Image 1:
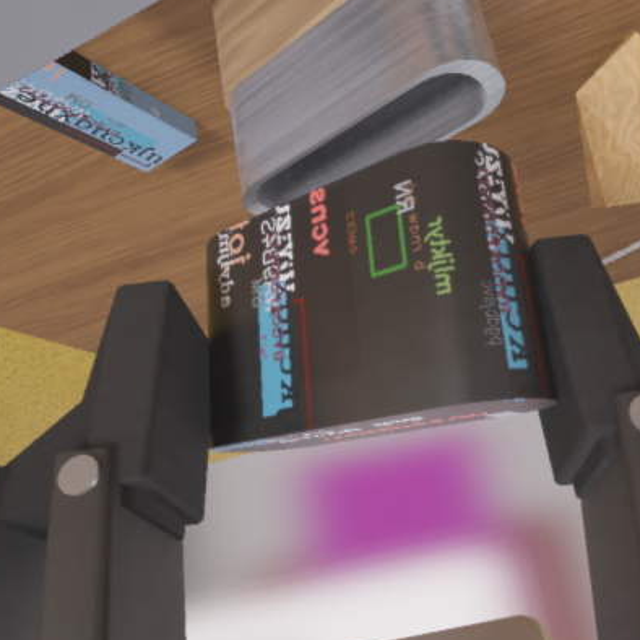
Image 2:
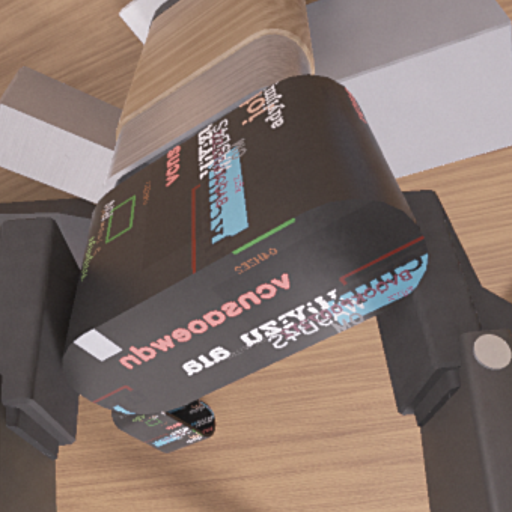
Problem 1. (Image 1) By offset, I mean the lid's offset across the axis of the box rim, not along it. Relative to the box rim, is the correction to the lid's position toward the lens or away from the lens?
Toward the lens
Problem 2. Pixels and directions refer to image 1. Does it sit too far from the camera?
Yes.
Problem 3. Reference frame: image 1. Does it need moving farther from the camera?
No.
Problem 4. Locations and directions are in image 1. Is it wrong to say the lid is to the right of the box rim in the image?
Yes
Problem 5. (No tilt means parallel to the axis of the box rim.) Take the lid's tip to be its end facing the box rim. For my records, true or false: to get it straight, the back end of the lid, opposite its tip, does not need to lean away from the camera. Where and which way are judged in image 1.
True
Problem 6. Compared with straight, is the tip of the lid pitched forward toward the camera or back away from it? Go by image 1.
The tip is pitched forward toward the camera.
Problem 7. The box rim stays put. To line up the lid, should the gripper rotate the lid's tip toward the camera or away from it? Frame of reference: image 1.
Rotate the tip 3° away from the camera.
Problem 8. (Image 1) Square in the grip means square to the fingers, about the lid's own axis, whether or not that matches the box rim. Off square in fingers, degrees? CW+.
-32°
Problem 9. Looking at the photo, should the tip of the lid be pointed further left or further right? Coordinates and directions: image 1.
It should be pointed further left.
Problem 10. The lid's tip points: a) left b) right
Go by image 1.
b
